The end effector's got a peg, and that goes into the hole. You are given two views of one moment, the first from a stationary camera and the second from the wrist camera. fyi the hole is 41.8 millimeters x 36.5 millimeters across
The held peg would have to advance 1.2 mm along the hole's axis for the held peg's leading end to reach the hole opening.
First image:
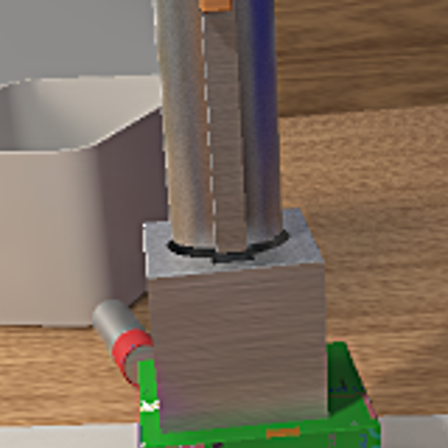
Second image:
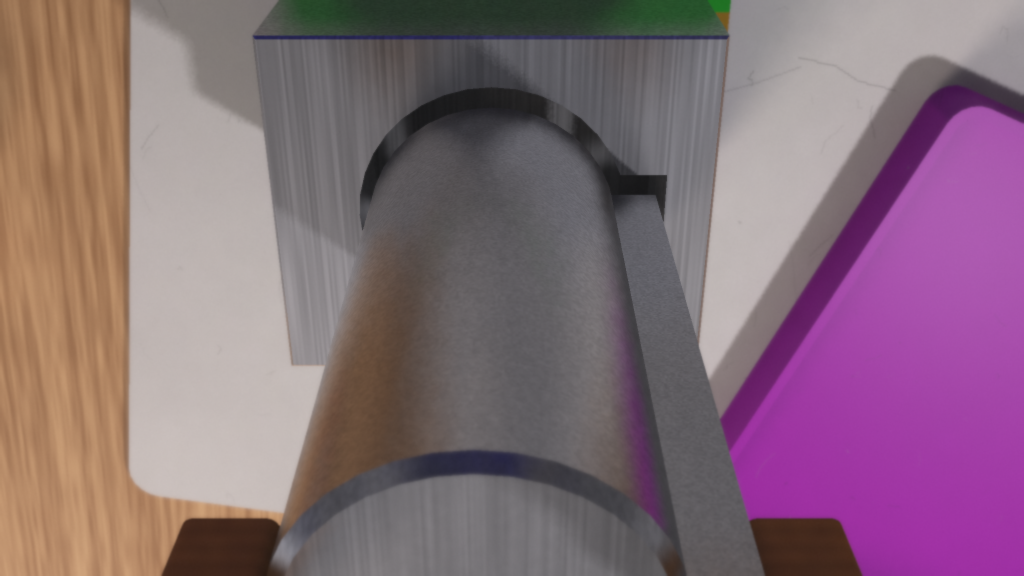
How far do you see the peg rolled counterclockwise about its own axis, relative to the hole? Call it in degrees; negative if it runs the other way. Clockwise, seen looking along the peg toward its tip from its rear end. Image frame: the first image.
0
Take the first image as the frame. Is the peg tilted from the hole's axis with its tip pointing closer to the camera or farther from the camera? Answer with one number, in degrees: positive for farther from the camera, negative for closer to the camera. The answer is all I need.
0
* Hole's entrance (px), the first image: [228, 240]
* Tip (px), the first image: [227, 236]
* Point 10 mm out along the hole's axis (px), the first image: [225, 205]
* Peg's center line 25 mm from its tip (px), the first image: [222, 148]
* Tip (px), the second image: [492, 220]
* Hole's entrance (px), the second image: [492, 215]
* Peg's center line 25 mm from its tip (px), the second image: [489, 312]
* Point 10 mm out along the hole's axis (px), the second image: [491, 248]
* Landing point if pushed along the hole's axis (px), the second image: [492, 216]
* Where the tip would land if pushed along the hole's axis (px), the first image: [227, 240]
